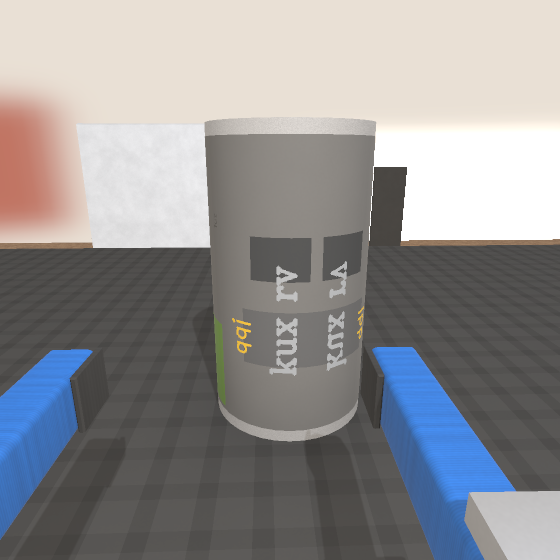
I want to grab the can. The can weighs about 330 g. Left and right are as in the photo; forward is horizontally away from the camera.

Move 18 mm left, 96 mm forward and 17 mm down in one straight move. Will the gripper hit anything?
Yes

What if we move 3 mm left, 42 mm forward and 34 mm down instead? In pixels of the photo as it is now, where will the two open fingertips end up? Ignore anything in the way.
[152, 393] and [330, 391]

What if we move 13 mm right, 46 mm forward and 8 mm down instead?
[189, 328] and [371, 327]
